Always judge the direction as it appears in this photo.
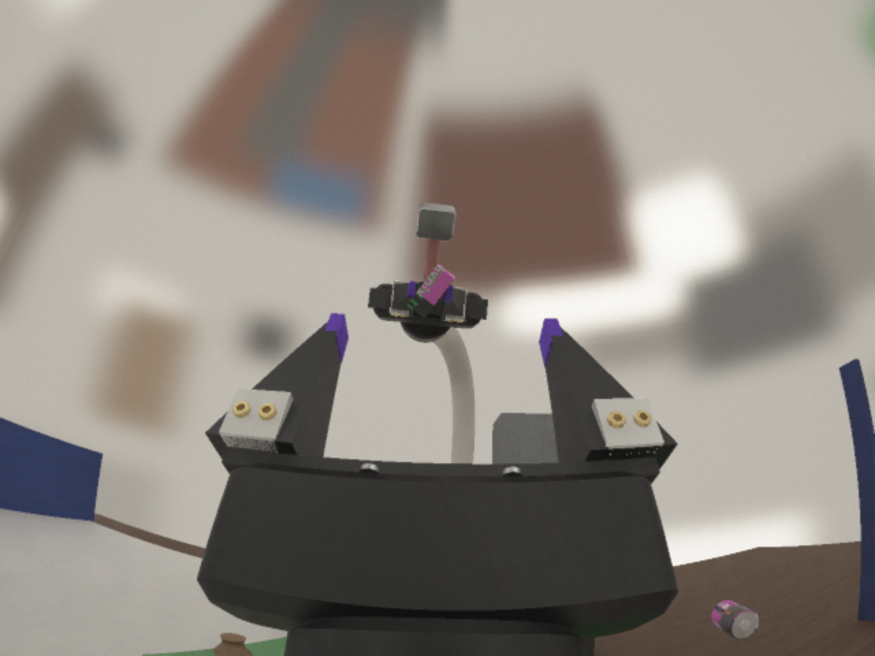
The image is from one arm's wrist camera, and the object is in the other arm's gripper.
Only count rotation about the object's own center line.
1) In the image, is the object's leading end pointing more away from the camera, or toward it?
Toward

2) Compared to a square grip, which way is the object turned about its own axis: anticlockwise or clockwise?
Clockwise
